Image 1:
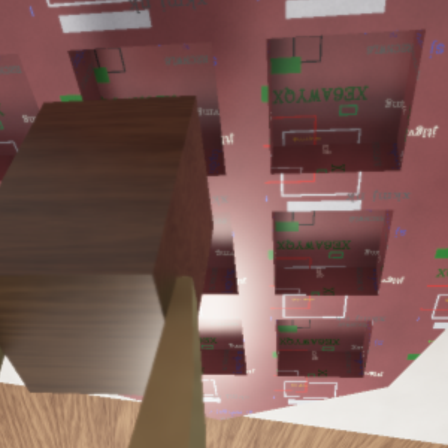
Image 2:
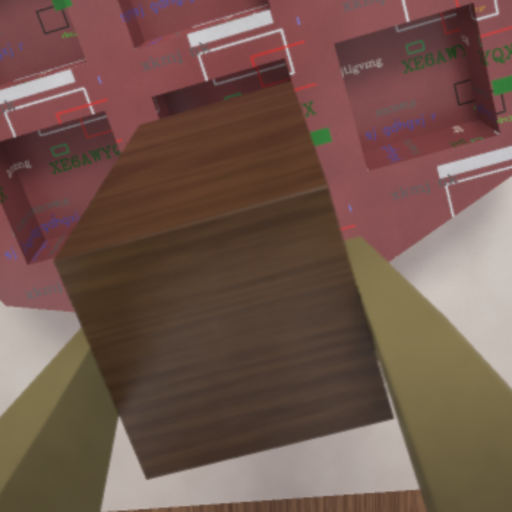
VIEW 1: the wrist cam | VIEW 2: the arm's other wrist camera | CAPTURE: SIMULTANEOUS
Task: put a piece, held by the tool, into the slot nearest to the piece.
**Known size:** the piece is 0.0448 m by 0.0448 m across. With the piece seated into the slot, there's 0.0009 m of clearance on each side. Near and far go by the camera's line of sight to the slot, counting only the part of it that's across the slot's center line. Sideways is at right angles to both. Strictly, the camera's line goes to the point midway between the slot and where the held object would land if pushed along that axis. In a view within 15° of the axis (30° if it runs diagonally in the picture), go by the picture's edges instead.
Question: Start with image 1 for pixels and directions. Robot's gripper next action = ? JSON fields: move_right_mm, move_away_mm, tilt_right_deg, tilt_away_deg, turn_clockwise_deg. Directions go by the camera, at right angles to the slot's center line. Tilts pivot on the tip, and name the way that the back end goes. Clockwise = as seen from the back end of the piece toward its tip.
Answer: {"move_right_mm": 0.4, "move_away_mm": 0.0, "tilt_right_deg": 0, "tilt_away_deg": 0, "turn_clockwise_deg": 0}
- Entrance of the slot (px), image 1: (153, 118)
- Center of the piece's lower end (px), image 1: (136, 168)
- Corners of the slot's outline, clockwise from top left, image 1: (67, 50), (211, 41), (226, 175), (106, 178)
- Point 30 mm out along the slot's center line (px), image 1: (137, 170)
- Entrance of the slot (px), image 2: (238, 141)
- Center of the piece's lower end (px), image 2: (237, 174)
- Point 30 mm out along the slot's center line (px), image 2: (236, 174)
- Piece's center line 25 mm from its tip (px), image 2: (236, 213)
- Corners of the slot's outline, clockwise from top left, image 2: (151, 96), (285, 57), (321, 184), (194, 219)
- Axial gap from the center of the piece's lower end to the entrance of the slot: 29.6 mm
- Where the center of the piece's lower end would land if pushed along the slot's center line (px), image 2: (239, 141)
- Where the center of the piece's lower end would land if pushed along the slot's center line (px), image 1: (152, 117)
